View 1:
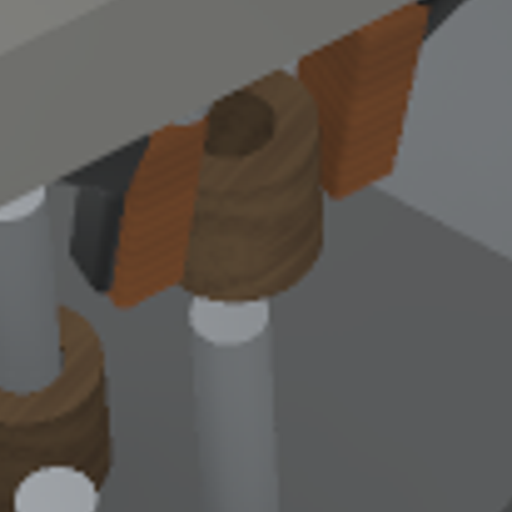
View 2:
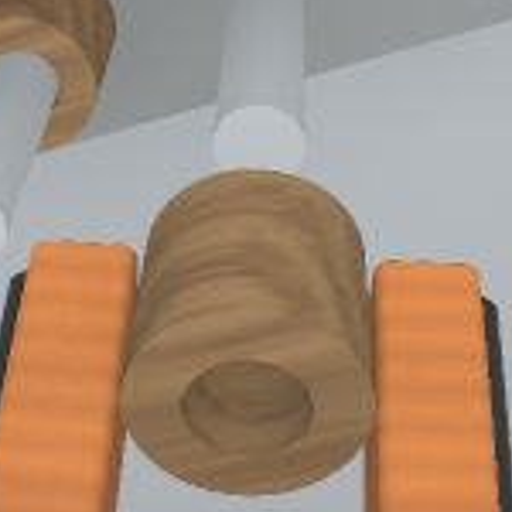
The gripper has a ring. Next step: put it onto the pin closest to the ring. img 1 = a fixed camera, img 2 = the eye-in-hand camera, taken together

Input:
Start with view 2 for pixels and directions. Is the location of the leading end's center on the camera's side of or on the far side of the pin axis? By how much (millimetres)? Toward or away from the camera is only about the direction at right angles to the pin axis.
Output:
1.9 mm to the far side

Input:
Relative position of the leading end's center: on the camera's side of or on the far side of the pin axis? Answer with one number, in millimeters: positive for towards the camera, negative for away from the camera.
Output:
-1.9

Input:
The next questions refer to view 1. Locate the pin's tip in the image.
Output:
(229, 313)

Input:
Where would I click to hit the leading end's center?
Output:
(237, 238)

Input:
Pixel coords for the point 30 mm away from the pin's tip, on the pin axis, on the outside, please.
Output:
(216, 86)

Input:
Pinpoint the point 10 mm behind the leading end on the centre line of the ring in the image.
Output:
(233, 162)

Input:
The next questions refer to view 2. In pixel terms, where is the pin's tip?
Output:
(258, 145)

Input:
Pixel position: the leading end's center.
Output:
(255, 259)

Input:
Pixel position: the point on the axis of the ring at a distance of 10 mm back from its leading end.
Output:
(250, 354)

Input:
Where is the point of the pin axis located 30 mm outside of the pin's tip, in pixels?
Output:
(243, 422)

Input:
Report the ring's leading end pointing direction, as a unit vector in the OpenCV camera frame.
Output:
[0.05, -0.52, 0.85]

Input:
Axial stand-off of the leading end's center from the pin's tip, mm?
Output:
11.9 mm

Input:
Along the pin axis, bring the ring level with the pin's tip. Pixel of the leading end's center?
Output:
(259, 167)

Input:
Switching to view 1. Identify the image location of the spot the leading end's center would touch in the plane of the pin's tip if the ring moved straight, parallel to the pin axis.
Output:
(242, 326)

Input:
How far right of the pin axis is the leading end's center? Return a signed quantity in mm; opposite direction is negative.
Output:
1.1

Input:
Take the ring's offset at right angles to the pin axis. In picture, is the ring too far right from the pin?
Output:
Yes
